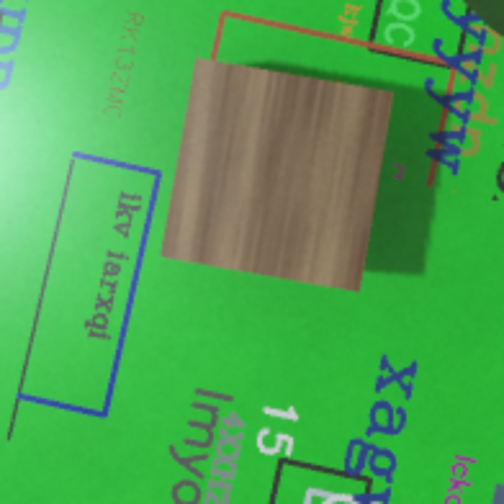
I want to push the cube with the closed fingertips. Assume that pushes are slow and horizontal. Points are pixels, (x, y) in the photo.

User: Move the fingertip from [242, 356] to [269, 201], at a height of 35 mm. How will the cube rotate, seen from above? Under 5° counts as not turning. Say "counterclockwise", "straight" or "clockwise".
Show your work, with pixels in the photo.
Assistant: In the photo, it goes mostly up.
The center of mass is at [276, 170].
The push's line passes through the center of mass.
Pushing up, through the center of mass, slides it with almost no turn.
Answer: straight
